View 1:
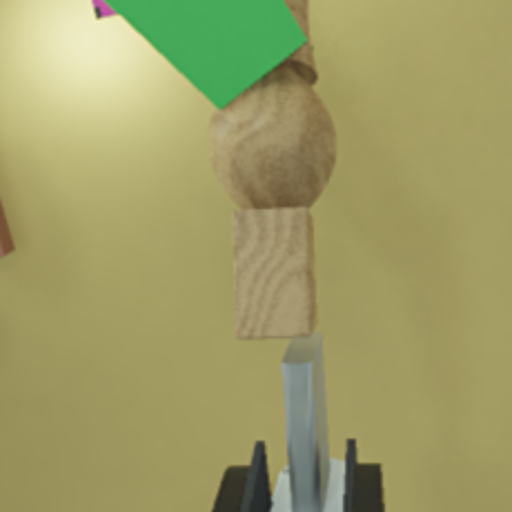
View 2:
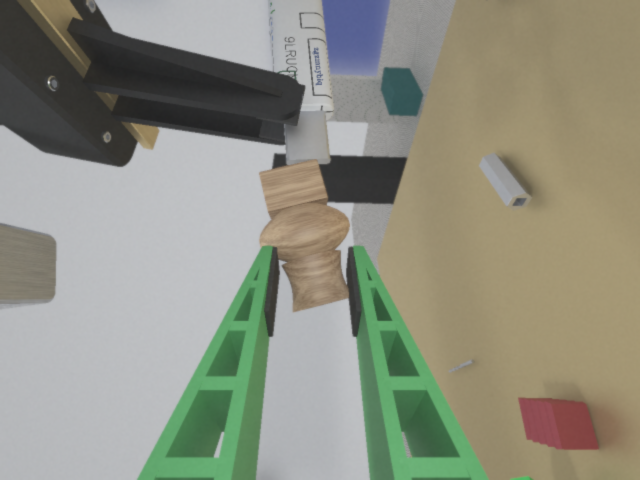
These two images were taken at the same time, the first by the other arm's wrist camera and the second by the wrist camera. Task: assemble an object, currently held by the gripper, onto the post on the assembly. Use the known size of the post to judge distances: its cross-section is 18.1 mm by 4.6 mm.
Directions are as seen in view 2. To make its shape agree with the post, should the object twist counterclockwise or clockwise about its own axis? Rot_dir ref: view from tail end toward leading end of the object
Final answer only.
Clockwise

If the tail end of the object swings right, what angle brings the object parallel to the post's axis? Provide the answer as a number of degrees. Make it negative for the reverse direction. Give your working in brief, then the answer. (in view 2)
Leading end at x=288, y=170
50 mm back along its center line: x=320, y=292
If it were straight, that would be at x=297, y=296
The difference has a component of 23.0 px right
At about 2.75 px/mm, that's 23.0 / 2.75 = 8.4 mm
Its tail end leans asin(8.4 / 50) = 10° that way, so its leading end points left
=> -10

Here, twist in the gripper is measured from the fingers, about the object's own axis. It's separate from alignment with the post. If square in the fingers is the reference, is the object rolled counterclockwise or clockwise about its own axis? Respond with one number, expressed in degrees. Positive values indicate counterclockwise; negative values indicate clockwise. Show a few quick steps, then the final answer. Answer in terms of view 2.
Across its leading end, its midline runs from x=260, y=177 to x=316, y=164
Square in the fingers, that would run from x=260, y=177 to x=316, y=164
So it's rolled about 0°
=> 0

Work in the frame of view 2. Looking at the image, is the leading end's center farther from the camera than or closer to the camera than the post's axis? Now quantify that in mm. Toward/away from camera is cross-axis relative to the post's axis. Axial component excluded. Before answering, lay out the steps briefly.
View 2: leading end at x=288, y=170, post at x=308, y=161
View 1: leading end at x=280, y=331, post at x=302, y=346
Let g be the gap along the axis, d the offset away from view 2's camera, and s the offset to the right in view 2
s ≈ -8.3 mm
In view 2 it looks 2.7 mm out along the axis: 0.88 g + 0.47 d + 0.02 s = 2.7
In view 1 it looks -3.0 mm across the axis (right is positive): 1.0 d + 0.07 s = -3.0
Solving: g = 4.5 mm, d = -2.4 mm
=> 2.4 mm closer

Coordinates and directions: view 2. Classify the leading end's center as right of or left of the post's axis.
Left

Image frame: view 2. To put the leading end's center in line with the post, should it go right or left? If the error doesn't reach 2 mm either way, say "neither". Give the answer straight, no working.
Right

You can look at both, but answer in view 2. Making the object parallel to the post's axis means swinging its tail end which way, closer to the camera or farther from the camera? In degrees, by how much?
1 degree closer

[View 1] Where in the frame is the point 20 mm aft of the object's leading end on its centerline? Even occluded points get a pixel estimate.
x=275, y=191

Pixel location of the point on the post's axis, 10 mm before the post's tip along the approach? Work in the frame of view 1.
x=298, y=281

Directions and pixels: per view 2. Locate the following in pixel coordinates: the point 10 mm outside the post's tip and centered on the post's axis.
x=310, y=184

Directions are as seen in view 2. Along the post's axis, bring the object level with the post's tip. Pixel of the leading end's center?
x=288, y=160

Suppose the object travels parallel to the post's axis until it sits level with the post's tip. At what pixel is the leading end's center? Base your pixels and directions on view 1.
x=282, y=362
